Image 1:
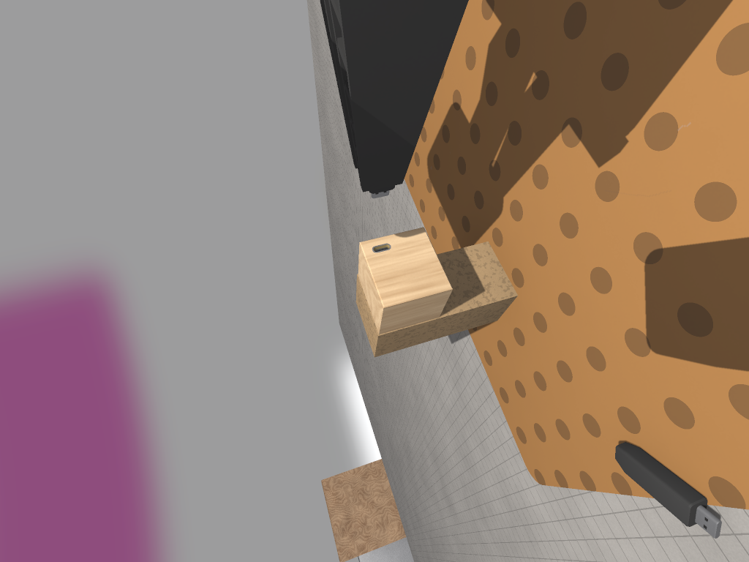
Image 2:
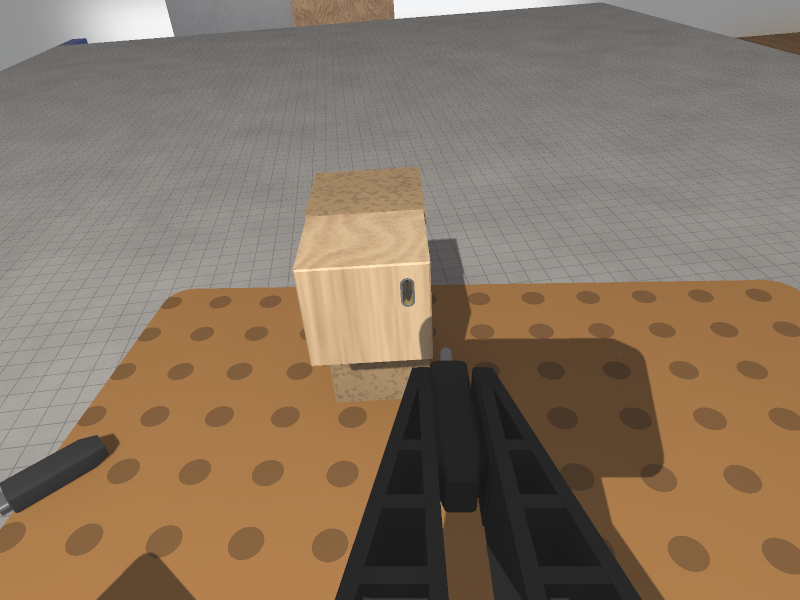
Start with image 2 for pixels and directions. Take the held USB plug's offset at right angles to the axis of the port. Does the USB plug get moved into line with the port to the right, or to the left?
left
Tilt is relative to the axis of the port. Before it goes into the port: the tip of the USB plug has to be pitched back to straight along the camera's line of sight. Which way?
Toward the lens
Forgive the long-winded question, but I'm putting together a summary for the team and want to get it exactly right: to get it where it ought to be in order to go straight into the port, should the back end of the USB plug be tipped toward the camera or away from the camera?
Away
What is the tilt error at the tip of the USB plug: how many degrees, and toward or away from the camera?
4° away from the camera
